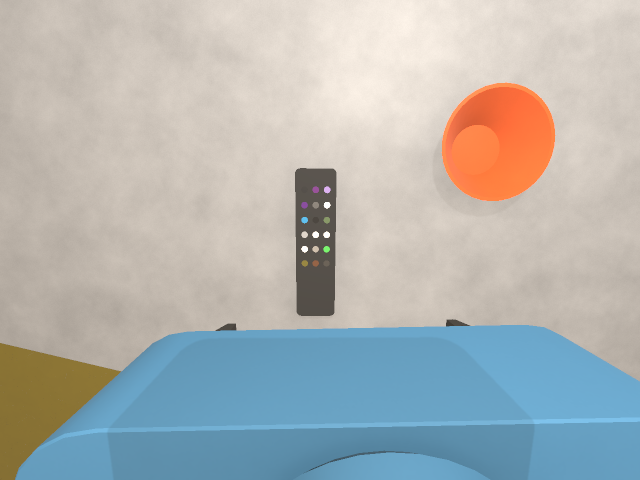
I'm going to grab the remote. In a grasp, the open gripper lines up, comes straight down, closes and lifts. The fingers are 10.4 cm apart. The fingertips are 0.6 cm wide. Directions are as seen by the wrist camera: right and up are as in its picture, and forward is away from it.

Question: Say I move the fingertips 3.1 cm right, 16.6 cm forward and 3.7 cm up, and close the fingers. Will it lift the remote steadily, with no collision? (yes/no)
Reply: no

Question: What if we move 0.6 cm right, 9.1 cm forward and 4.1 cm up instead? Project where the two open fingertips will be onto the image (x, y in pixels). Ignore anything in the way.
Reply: [277, 243] and [402, 241]

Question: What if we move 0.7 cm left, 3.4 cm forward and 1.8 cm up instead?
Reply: [242, 281] and [409, 278]
